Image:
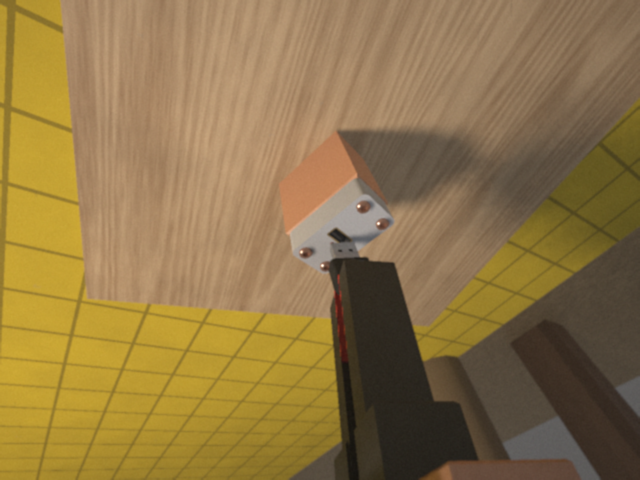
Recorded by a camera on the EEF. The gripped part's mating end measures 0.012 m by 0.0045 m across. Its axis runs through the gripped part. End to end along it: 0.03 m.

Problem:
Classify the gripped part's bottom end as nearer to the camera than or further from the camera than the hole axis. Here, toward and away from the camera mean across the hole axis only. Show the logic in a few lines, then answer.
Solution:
Tip at (341, 245), hole at (340, 237)
Gap along the axis ≈ 4.4 mm
Pushed straight in, it lands at (339, 239)
Its miss has a component of 2.2 px further from the camera
Scale that way ≈ 1.46 px/mm
Offset = 2.2 / 1.46 = 1.5 mm
=> Further
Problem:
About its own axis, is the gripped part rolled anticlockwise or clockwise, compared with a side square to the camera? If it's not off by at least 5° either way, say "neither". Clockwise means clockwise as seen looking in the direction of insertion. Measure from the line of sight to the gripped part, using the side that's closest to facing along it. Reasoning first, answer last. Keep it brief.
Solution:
Across its tip, its midline runs from (329, 246) to (353, 245)
Square to the camera, that would run from (330, 249) to (353, 241)
So it's rolled about 24° clockwise
=> Clockwise
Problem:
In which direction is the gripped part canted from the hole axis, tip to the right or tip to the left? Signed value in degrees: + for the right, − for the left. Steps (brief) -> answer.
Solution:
Tip at (341, 245)
10 mm back along its center line: (347, 260)
If it were straight, that would be at (346, 260)
The difference has a component of 0.5 px to the right
At about 2.15 px/mm, that's 0.5 / 2.15 = 0.2 mm
Its tail end leans asin(0.2 / 10) = 1° that way, so its tip points to the left
=> -1
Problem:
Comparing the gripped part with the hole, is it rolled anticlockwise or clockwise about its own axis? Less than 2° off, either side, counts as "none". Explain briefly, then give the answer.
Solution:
Across its tip, its midline runs from (329, 246) to (353, 245)
Matched to the hole, that would run from (333, 240) to (349, 250)
So it's rolled about 40° anticlockwise
=> Anticlockwise
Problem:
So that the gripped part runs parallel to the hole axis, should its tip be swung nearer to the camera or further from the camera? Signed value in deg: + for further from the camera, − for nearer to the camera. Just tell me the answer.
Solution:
+1
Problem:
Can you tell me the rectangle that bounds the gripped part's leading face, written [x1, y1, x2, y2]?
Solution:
[329, 241, 354, 249]
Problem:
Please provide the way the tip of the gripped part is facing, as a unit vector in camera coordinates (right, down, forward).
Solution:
[-0.19, -0.65, 0.73]
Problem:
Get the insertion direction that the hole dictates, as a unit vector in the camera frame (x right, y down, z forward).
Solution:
[-0.16, -0.64, 0.75]
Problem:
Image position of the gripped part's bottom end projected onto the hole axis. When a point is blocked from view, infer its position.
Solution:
(342, 243)
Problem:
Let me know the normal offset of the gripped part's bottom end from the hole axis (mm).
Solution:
1.6
